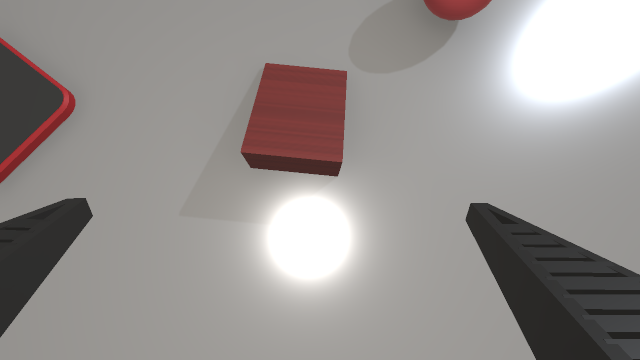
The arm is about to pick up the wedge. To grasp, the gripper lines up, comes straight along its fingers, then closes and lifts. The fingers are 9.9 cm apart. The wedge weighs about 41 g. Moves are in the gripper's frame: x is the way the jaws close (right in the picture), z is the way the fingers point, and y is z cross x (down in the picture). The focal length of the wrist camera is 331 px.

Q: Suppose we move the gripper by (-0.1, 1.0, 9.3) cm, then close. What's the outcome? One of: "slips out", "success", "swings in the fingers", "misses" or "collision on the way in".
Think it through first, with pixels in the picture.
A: Open fingertips: (198, 117) and (390, 120)
Their height above the table: 1.5 cm
Way in: clear.
The fingers overlap it by 1.6 cm from their tips.
Width at the pads: 4.9 cm
Once gripped, the pads press on it about 5° from head-on.
Weight: about 41 g
Center of mass: (298, 126)
The pads can hold that.
Answer: success
